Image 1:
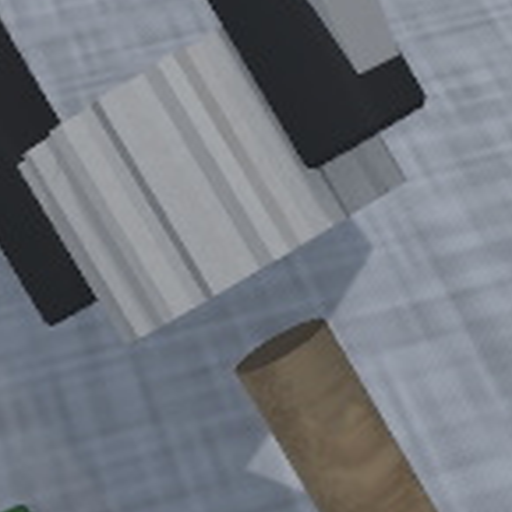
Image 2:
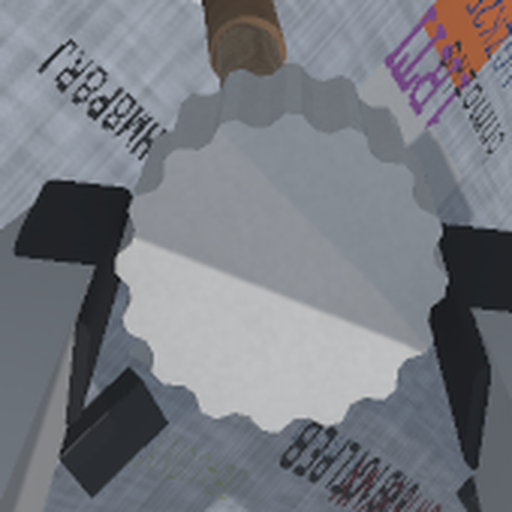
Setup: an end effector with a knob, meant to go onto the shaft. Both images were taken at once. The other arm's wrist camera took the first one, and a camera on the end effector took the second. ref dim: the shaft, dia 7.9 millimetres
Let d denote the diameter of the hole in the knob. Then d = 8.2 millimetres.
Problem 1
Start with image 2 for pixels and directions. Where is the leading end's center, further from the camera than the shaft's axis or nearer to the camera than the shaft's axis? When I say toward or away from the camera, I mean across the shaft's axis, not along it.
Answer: Nearer
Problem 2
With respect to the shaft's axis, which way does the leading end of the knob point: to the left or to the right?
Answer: Right
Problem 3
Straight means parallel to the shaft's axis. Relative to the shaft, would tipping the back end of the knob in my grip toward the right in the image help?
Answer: Yes
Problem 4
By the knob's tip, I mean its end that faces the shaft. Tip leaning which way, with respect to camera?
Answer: Away from the camera.
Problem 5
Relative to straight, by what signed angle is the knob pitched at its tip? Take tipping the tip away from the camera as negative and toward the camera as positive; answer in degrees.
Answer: -8°
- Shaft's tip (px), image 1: (280, 345)
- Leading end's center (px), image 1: (266, 262)
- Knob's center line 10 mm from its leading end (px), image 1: (200, 151)
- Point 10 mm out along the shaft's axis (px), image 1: (213, 233)
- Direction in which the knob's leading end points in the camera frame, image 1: [0.51, 0.86, 0.01]
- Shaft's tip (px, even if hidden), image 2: (280, 221)
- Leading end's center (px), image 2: (282, 204)
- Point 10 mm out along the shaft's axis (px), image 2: (291, 275)
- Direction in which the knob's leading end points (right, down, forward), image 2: [0.01, -0.14, 0.99]
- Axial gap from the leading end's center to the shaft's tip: 5.4 mm
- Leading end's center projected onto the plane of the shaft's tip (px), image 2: (277, 177)
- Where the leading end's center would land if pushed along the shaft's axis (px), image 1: (301, 321)
